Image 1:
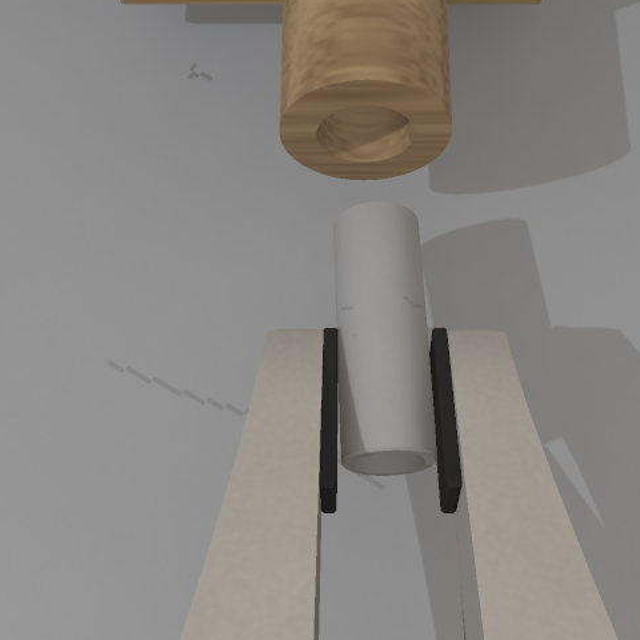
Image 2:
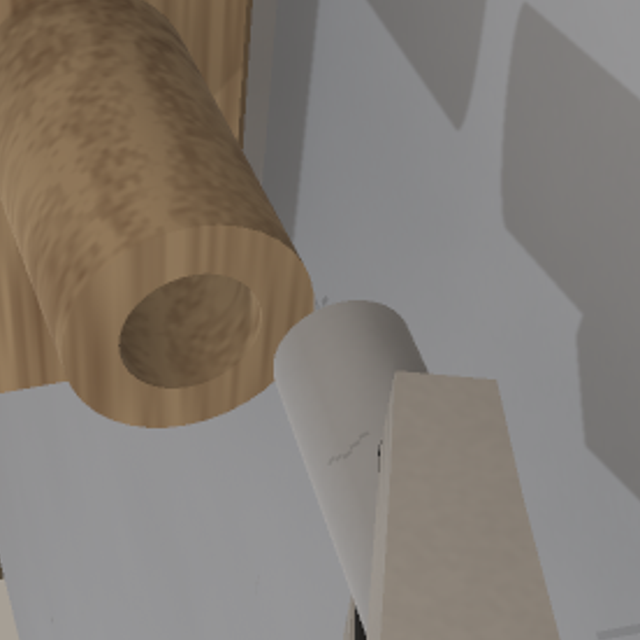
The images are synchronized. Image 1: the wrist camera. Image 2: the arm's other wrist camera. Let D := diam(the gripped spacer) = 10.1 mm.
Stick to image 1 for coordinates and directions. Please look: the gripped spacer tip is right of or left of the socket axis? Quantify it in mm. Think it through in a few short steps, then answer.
Tip at (375, 226), socket at (365, 135)
Gap along the axis ≈ 6.3 mm
Pushed straight in, it lands at (375, 178)
Its miss has a component of 9.5 px right
Scale that way ≈ 8.71 px/mm
Offset = 9.5 / 8.71 = 1.1 mm
Answer: 1.1 mm right
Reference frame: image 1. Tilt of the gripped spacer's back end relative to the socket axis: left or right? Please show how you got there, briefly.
Tip at (375, 226)
20 mm back along its center line: (384, 383)
If it were straight, that would be at (377, 389)
The difference has a component of 7.1 px right
At about 9.12 px/mm, that's 7.1 / 9.12 = 0.8 mm
Its back end leans asin(0.8 / 20) = 2° that way, so its tip points left
Answer: right
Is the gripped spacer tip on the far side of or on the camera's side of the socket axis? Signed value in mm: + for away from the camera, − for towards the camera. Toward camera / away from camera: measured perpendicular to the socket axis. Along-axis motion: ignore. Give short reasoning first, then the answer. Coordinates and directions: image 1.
Image 1: tip at (375, 226), socket at (365, 135)
Image 2: tip at (342, 357), socket at (191, 333)
Let g be the gap along the axis, d the offset away from image 1's camera, and s the offset to the right in image 1
s ≈ 1.1 mm
In image 1 it looks 10.3 mm out along the axis: 0.83 g + 0.55 d = 10.3
In image 2 it looks 9.0 mm across the axis (right is positive): 0.95 d + 0.3 s = 9.0
Solving: g = 6.4 mm, d = 9.1 mm
Answer: 9.1
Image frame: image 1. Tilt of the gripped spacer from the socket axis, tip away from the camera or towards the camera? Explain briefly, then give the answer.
If it were straight, the gripped spacer would be seen about 63° from end-on
It's seen about 57° from end-on
Its back end leans 63 - 57 = 6° towards the camera, so its tip points away from the camera
Answer: away
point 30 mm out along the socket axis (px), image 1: (367, 400)
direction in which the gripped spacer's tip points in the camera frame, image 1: [-0.04, -0.93, 0.38]
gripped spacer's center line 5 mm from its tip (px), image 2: (362, 405)
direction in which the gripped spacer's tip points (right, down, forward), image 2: [-0.28, -0.75, 0.60]
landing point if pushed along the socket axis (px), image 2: (310, 298)
